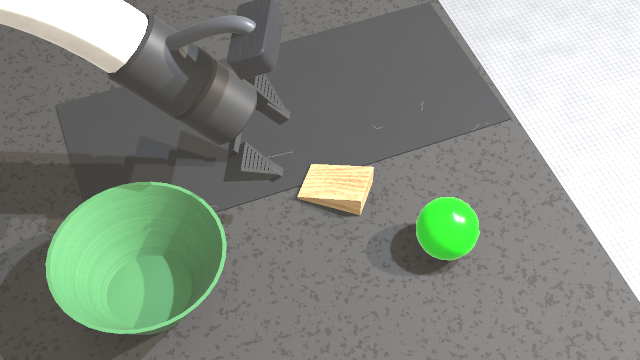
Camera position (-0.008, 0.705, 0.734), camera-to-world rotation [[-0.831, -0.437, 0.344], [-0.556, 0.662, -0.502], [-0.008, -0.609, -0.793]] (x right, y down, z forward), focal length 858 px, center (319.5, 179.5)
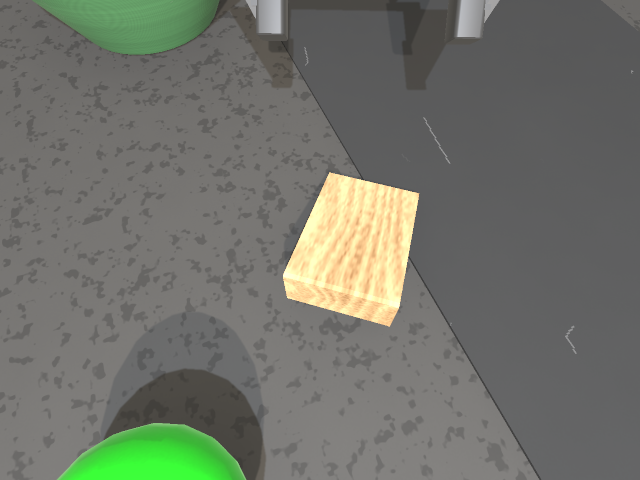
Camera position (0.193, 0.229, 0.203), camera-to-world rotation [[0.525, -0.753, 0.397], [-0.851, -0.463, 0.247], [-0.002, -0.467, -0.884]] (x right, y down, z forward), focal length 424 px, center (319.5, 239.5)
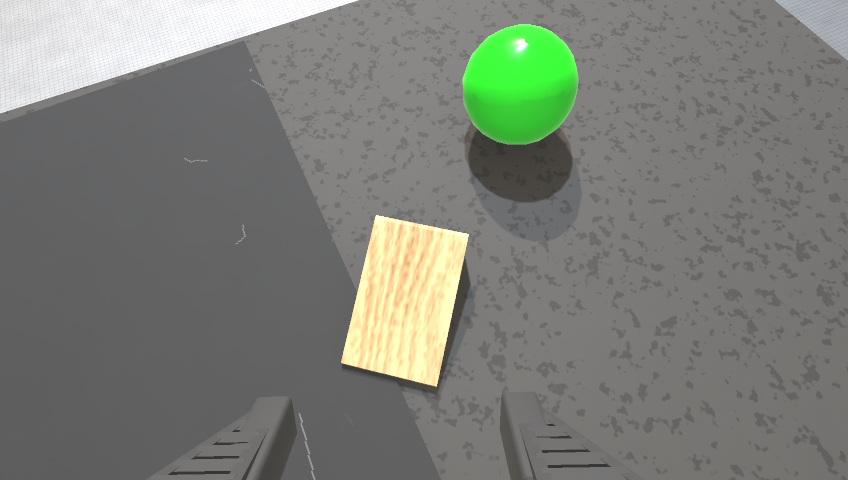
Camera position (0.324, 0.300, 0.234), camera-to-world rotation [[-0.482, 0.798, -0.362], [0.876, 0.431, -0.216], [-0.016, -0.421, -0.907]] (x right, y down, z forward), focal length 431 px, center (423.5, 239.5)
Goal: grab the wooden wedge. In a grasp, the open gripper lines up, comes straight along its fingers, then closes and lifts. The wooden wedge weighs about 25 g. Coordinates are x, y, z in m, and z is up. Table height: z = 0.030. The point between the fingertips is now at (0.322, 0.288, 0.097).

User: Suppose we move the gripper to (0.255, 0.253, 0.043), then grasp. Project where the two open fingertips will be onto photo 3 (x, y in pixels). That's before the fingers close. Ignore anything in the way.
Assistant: (349, 253) and (475, 250)

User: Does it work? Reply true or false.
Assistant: true

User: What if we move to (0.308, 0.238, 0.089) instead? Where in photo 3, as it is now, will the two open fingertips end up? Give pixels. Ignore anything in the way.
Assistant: (210, 306) and (383, 302)

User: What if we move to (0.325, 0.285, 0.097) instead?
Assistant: (281, 419) and (487, 415)

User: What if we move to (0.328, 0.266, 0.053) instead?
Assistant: (273, 405) and (428, 402)
